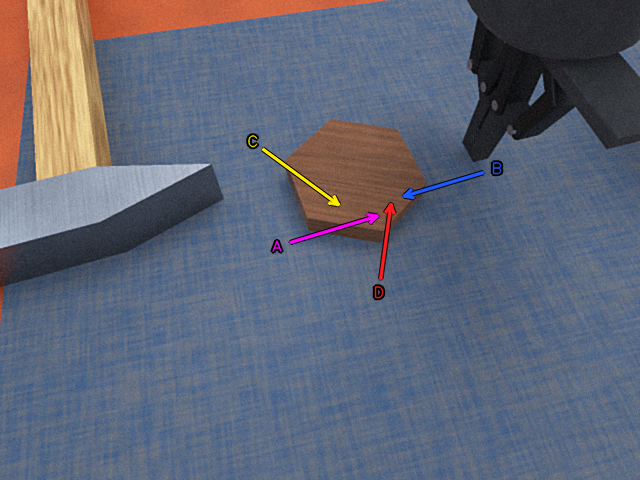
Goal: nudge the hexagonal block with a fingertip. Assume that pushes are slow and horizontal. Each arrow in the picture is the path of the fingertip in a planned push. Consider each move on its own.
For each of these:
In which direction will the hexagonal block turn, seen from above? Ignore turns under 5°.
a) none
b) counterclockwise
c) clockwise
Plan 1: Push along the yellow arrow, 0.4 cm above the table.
b
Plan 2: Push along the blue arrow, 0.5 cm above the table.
c
